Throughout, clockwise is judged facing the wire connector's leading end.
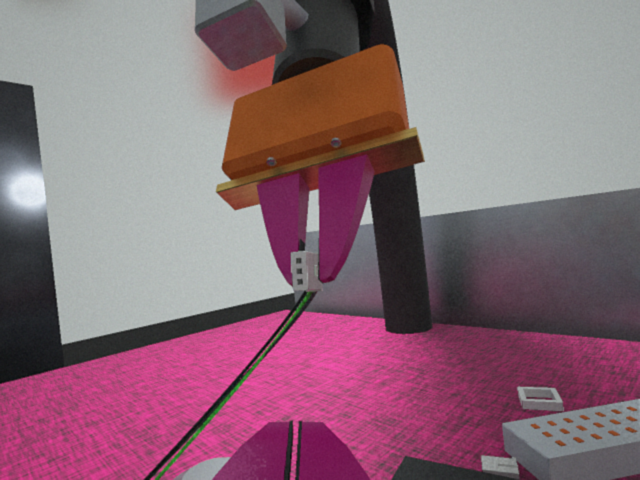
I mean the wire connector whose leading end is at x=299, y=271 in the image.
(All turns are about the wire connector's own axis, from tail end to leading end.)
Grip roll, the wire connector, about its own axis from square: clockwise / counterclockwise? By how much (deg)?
clockwise, 5°
